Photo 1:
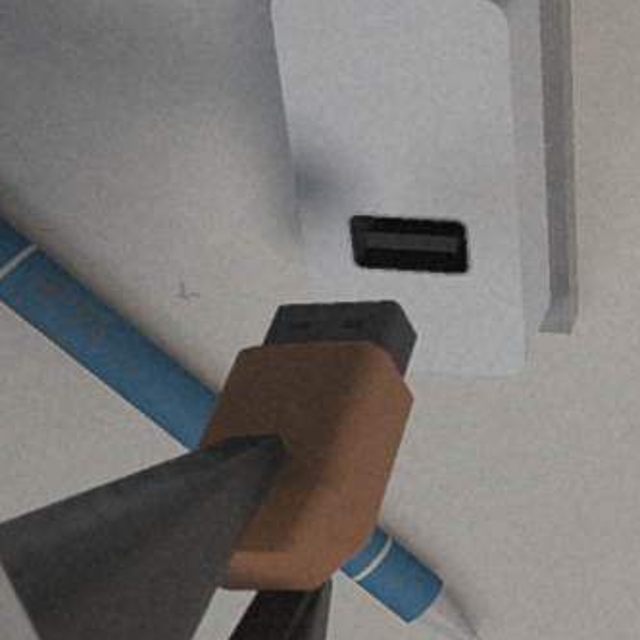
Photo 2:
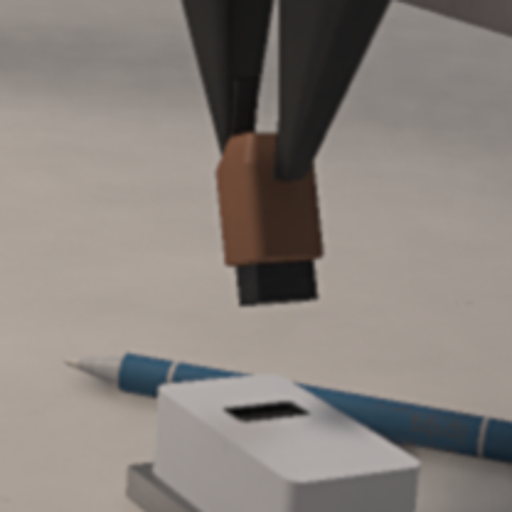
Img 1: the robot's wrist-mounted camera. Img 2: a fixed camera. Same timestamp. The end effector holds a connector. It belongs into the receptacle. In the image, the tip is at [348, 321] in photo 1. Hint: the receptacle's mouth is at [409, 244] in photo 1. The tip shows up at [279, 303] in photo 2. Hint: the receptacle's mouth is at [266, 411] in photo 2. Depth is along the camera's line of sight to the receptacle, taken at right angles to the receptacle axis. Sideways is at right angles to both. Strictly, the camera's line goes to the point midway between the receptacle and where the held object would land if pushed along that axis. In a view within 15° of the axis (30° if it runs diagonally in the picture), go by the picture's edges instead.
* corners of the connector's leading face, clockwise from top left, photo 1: [275, 303], [398, 298], [420, 338], [301, 343]
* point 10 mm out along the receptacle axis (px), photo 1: [385, 279]
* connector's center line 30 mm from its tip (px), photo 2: [263, 148]
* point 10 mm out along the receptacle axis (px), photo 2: [270, 362]
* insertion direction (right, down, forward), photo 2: [-0.07, 0.97, 0.24]
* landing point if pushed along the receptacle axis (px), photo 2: [269, 412]
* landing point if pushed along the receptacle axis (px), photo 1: [406, 239]

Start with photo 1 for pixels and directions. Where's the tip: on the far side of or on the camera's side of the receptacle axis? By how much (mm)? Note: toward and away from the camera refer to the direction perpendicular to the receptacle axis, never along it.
camera's side, 0.5 mm

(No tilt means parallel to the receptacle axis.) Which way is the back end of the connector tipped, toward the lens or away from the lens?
Away from the lens

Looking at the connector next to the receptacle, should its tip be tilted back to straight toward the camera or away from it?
Its tip should be tilted back away from the camera.

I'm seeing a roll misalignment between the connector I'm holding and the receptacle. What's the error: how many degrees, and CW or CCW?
9° CCW

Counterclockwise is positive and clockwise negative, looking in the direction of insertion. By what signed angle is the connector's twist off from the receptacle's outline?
+9°

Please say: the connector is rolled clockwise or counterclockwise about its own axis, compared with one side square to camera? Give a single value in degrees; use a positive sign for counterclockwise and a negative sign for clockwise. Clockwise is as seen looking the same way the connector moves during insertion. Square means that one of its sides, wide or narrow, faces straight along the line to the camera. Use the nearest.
33
